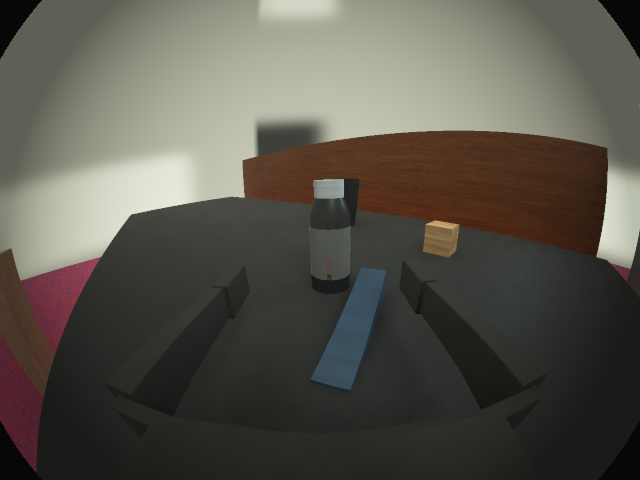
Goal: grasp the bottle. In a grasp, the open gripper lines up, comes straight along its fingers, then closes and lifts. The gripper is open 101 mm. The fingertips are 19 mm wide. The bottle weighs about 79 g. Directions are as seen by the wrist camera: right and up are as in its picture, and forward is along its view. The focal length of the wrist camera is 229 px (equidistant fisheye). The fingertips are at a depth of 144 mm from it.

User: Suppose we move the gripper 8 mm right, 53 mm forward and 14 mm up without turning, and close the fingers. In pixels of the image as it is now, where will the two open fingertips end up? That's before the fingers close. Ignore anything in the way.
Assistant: (274, 253) and (388, 250)

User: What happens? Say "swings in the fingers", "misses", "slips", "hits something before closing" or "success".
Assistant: misses

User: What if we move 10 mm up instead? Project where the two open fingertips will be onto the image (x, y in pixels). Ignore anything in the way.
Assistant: (247, 264) and (400, 260)

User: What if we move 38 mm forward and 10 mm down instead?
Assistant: (262, 283) and (384, 280)

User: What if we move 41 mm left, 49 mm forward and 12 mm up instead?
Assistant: (222, 254) and (334, 252)

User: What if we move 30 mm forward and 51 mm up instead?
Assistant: (259, 207) and (387, 204)
